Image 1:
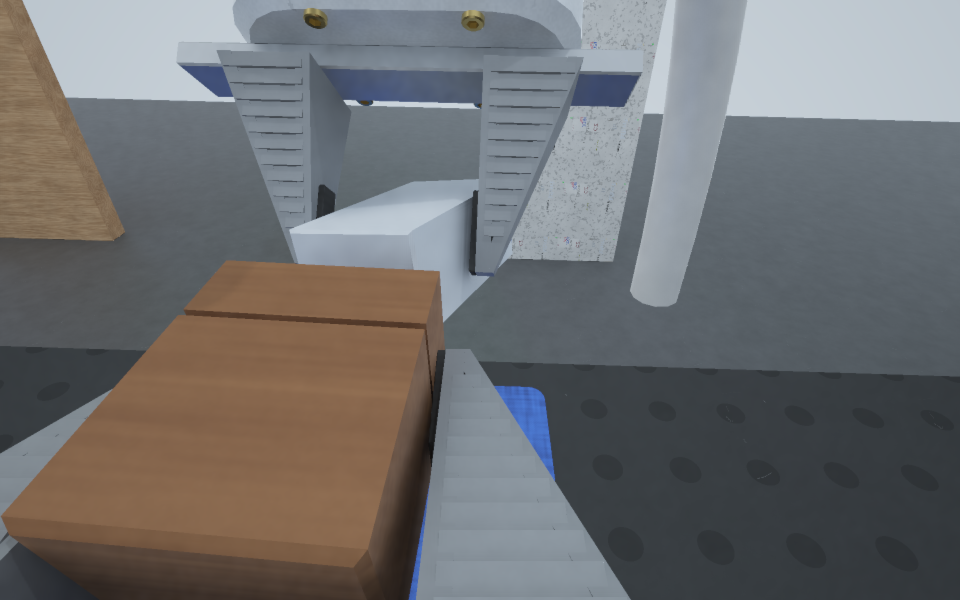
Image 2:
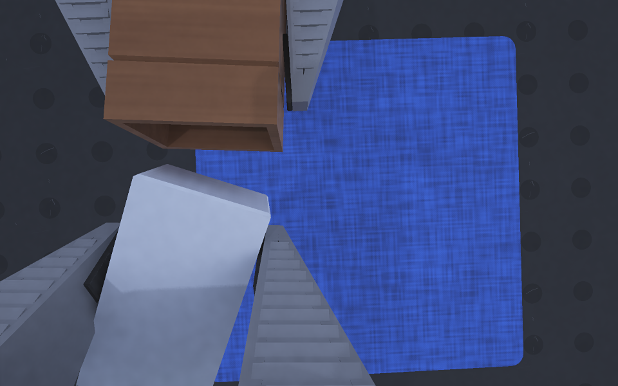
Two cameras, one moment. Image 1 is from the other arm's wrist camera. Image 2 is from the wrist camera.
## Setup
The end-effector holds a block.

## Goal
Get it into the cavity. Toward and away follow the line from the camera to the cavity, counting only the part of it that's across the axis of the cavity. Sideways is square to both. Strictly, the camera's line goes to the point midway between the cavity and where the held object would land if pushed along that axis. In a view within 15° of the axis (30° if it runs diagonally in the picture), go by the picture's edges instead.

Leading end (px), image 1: (356, 282)
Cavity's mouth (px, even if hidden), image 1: (346, 328)
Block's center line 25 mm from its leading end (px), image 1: (414, 246)
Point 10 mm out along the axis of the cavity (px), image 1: (361, 295)
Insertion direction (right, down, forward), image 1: [-0.09, 0.63, -0.77]
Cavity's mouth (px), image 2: (210, 138)
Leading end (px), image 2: (213, 186)
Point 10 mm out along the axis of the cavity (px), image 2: (208, 175)
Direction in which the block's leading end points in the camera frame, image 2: [0.33, -0.93, -0.13]
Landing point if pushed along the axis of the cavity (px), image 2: (215, 137)
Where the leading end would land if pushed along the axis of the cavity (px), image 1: (336, 323)

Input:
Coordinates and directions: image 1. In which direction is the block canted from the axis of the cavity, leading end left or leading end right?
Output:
Left

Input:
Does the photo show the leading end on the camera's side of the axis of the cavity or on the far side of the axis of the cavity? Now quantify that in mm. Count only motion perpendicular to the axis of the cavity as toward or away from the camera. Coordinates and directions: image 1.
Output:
0.1 mm to the camera's side

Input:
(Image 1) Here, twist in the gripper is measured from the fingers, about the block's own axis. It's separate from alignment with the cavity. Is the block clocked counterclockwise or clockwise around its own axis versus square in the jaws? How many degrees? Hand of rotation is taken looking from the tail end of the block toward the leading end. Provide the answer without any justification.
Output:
8° clockwise

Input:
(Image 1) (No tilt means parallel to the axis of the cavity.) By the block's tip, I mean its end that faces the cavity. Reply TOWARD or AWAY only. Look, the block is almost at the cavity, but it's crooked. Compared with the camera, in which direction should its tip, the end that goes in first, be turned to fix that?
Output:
AWAY

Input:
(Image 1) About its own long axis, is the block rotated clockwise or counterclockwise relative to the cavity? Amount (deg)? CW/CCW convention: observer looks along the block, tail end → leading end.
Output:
10° clockwise

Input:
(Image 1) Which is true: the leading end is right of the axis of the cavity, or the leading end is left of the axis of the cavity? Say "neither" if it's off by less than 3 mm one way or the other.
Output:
neither

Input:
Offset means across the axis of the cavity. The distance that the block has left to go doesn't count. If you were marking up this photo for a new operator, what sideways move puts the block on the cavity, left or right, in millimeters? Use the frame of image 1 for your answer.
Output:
Right, 2.0 mm

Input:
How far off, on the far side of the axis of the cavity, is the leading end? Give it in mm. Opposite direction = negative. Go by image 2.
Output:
-1.5

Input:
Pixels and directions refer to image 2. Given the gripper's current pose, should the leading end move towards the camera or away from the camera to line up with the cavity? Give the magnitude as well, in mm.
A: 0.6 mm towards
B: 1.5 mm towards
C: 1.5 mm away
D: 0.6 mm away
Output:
C
